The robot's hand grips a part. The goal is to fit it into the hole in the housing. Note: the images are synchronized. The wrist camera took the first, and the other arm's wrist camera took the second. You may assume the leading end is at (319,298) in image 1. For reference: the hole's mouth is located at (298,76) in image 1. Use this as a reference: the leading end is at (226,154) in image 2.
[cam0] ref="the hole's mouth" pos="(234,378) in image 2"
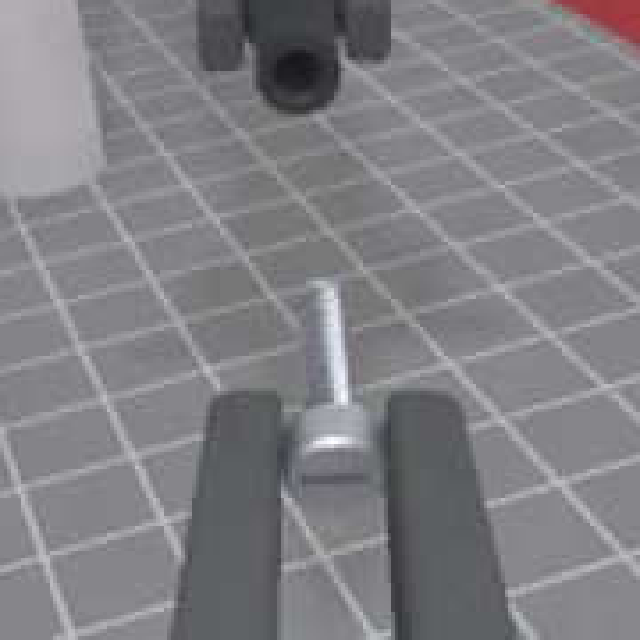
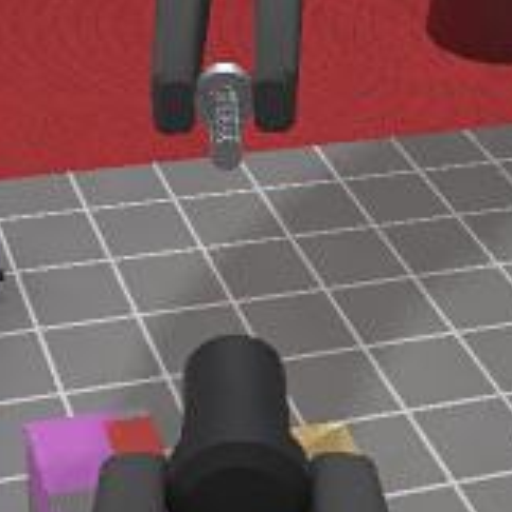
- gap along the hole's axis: 54.8 mm
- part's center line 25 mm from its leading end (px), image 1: (334,466)
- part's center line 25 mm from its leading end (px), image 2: (224,95)
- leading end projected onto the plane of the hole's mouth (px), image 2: (234,354)

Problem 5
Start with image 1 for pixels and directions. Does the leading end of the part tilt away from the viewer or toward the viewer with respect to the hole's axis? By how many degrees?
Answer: toward, 1°
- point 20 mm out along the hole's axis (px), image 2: (230,291)

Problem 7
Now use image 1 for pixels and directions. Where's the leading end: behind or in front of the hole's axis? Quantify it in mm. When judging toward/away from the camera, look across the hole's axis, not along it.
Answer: in front, 3.1 mm

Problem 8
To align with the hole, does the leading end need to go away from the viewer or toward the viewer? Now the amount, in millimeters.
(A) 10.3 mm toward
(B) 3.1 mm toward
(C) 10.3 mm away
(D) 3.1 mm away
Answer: D
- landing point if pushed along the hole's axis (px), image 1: (297,54)
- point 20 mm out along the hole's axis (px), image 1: (305,152)
